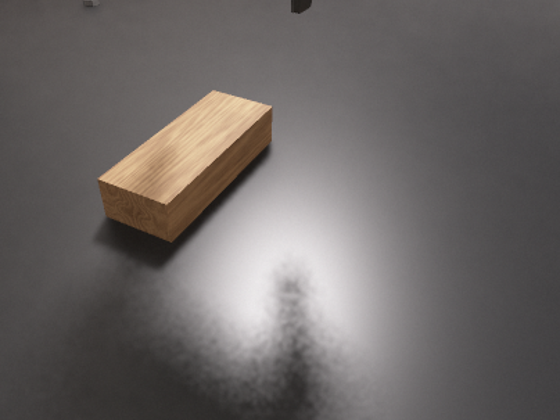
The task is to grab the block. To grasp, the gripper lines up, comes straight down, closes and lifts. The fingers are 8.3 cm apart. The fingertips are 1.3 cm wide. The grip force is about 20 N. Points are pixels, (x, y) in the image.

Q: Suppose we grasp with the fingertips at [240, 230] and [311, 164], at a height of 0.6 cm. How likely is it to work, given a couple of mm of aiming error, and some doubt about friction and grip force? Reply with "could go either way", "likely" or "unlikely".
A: unlikely
